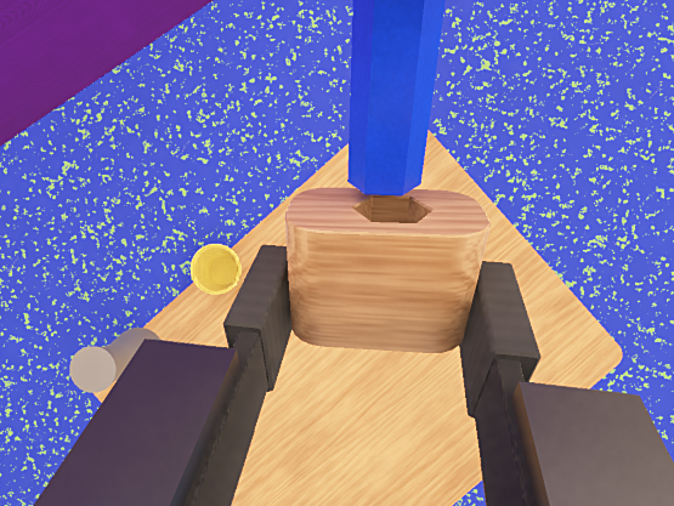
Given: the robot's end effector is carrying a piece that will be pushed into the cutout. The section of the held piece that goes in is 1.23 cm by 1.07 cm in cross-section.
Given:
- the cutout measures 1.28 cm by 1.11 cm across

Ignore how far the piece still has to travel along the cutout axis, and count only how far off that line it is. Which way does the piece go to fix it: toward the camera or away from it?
Toward the camera, 4.1 mm.
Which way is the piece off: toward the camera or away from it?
Away from the camera, 4.1 mm.
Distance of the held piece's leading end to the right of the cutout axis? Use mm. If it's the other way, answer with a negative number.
-1.8
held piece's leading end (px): [383, 184]
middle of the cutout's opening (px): [392, 208]
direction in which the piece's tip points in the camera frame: [0.01, 0.82, 0.57]
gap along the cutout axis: 2.5 mm
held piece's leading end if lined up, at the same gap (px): [393, 193]
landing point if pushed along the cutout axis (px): [382, 198]
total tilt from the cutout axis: 0 deg
